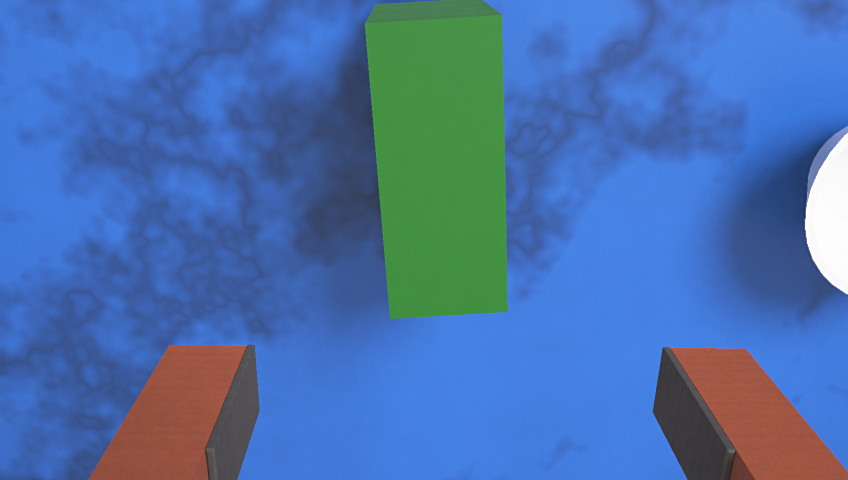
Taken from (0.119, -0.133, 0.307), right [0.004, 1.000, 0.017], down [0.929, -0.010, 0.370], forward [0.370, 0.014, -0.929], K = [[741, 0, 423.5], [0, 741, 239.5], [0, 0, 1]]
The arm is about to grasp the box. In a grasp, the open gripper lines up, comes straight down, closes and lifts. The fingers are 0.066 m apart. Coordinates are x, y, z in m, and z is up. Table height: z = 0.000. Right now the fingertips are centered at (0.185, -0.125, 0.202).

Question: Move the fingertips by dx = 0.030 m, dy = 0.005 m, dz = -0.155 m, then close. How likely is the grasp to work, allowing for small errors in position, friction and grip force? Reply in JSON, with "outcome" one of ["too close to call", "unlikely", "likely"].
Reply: {"outcome": "likely"}
